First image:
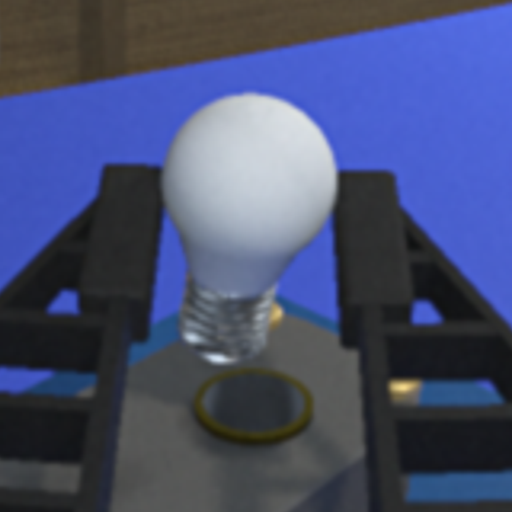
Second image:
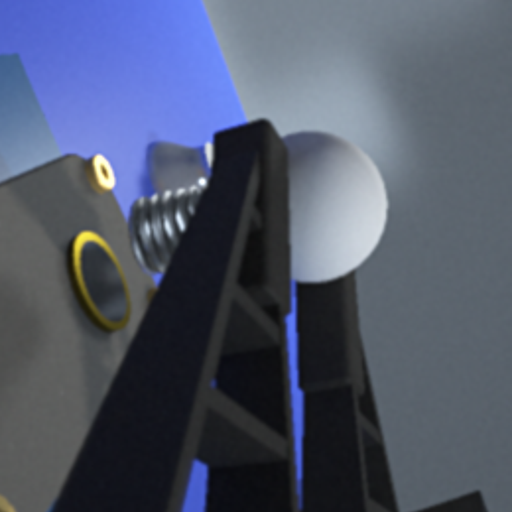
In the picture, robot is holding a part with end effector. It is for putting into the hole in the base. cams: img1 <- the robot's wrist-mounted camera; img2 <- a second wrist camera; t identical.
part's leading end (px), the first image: (220, 334)
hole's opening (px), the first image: (254, 401)
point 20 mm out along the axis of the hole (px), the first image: (258, 276)
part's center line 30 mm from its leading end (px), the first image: (254, 149)
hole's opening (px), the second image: (103, 280)
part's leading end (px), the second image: (143, 237)
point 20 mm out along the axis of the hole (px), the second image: (218, 236)
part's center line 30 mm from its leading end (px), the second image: (344, 199)
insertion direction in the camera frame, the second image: [-0.90, 0.39, 0.18]
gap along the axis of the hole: 10.0 mm
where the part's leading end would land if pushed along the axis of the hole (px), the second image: (87, 259)
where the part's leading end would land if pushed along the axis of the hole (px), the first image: (219, 395)
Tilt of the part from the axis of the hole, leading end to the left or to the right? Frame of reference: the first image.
left
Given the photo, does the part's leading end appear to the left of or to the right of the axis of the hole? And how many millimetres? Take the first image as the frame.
left, 4.6 mm
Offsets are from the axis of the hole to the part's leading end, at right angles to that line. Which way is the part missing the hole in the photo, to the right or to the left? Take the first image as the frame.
It's missing it to the left.
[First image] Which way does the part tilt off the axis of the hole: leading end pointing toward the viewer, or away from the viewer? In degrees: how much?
away, 9°
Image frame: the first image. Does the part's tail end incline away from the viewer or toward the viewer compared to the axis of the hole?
toward
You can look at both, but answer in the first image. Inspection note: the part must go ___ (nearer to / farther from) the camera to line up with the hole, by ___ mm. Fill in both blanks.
Nearer to, 1.3 mm
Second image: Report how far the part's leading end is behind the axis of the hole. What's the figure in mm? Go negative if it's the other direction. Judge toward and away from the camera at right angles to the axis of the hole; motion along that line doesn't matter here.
-2.7
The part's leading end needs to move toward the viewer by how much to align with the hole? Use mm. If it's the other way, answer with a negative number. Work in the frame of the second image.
-2.7
